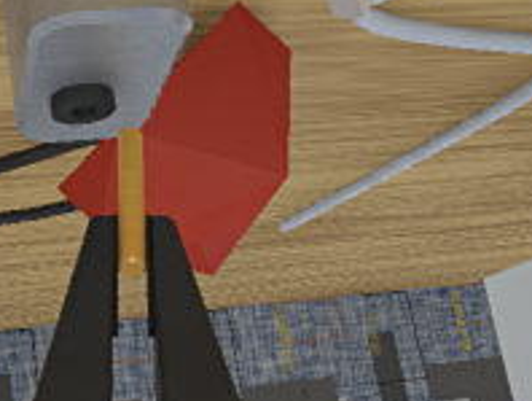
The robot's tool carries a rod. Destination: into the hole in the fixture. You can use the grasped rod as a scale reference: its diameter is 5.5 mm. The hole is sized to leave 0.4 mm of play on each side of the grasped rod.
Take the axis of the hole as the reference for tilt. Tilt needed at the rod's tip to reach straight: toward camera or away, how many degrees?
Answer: Toward, 32.8°
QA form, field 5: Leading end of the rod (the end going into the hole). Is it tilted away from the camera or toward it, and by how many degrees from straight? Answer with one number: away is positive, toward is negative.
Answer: 32.8°
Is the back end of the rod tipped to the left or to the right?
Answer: left
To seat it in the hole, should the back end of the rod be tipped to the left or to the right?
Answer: right
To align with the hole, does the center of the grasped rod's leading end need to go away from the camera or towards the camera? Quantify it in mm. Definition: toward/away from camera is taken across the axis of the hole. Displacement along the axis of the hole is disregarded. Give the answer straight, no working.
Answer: Towards, 8.0 mm
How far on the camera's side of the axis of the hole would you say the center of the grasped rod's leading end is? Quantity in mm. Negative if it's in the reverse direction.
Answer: -8.0
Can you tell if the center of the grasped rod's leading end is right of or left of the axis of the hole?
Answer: Right
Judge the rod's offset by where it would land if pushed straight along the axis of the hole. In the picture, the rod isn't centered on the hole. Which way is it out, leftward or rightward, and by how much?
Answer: Rightward, 9.4 mm
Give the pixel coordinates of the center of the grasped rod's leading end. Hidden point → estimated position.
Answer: [130, 135]
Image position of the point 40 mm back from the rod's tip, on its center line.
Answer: [132, 261]
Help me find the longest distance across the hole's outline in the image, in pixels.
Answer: 29 px
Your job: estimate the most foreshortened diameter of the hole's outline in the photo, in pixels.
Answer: 11 px
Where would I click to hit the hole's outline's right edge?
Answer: [98, 109]
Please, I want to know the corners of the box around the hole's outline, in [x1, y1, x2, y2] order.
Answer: [69, 106, 98, 117]
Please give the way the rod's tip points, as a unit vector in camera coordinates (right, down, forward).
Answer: [0.01, -0.67, 0.74]
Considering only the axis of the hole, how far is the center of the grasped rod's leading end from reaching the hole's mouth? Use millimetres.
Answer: 3.8 mm
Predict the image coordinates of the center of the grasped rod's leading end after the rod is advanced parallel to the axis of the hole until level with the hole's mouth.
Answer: [127, 119]
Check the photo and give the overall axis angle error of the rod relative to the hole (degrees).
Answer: 33.2°
